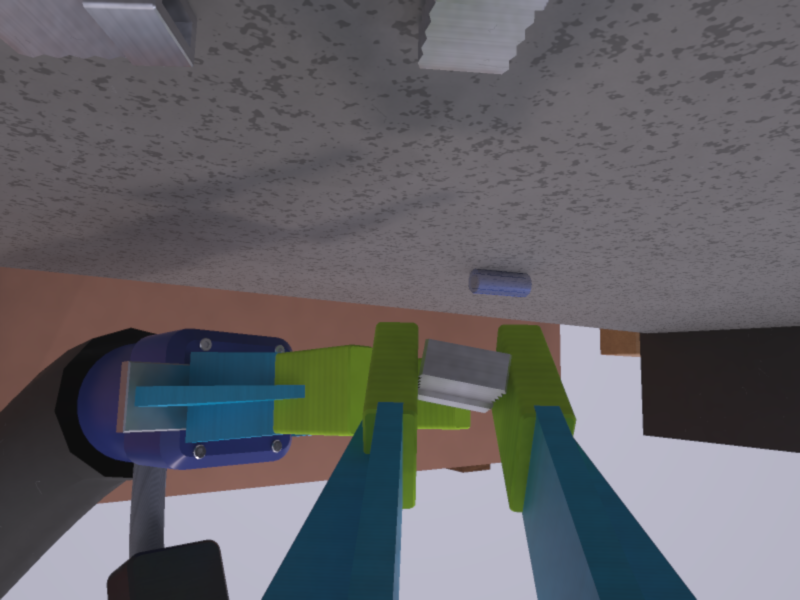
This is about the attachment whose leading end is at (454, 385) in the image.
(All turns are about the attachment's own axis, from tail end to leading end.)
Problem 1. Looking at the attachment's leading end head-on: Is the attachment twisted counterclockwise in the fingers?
yes
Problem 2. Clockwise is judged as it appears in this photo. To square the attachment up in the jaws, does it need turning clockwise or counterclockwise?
counterclockwise
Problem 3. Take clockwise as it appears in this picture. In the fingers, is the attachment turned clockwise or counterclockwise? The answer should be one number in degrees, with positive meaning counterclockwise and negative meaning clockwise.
-10
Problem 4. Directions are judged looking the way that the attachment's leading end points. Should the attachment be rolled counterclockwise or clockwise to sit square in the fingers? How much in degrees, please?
10° counterclockwise
